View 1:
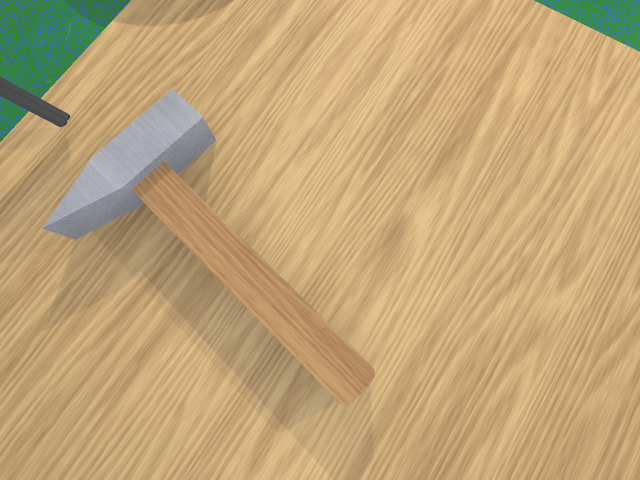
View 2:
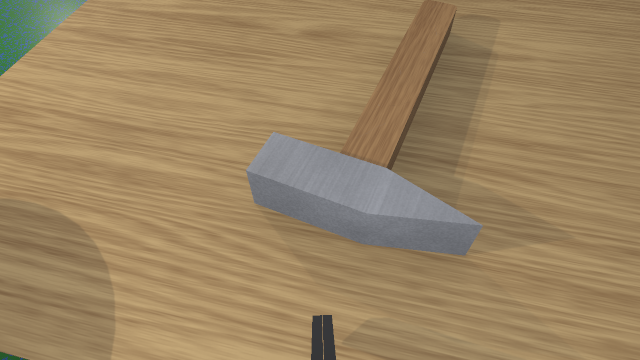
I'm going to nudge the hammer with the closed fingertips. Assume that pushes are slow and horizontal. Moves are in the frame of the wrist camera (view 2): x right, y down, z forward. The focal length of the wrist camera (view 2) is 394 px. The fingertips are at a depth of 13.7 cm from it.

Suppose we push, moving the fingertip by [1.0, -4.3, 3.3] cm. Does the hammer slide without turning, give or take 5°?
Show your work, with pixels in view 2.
The push goes from [322, 328] to [346, 199].
In view 2, it goes mostly up.
The center of mass is at [348, 181]. Projected to the push's height, it's at [348, 186].
The push's line passes through the center of mass.
Pushing up, through the center of mass, slides it with almost no turn.
Answer: Yes

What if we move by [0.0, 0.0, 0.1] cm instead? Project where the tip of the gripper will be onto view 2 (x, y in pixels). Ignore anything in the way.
[322, 327]
